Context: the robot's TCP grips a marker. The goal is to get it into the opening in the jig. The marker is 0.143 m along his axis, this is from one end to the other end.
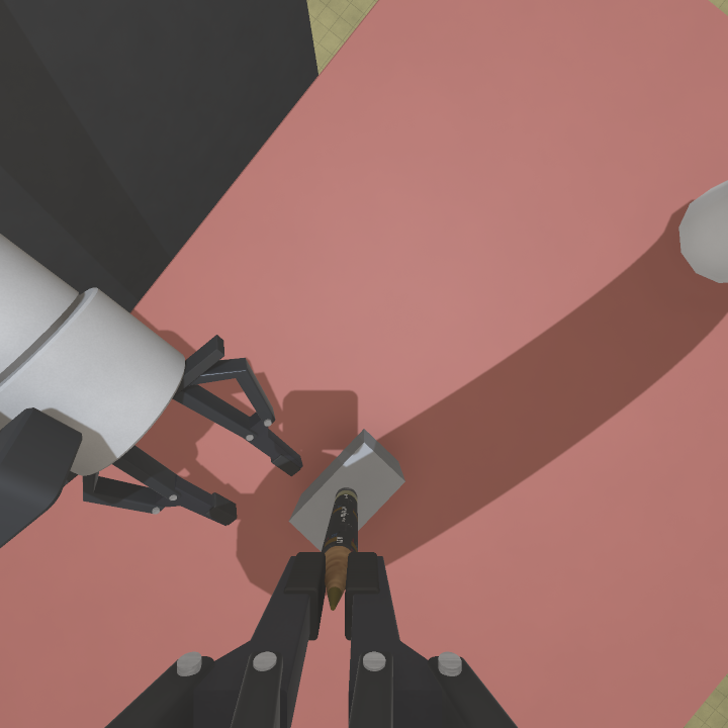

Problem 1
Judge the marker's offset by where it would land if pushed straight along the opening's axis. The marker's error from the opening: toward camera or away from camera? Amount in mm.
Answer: Toward camera, 7 mm.
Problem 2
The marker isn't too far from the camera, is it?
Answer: No, it isn't.
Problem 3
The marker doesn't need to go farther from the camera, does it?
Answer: Yes, it does.
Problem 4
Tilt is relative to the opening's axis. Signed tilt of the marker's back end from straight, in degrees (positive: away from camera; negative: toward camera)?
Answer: -9°
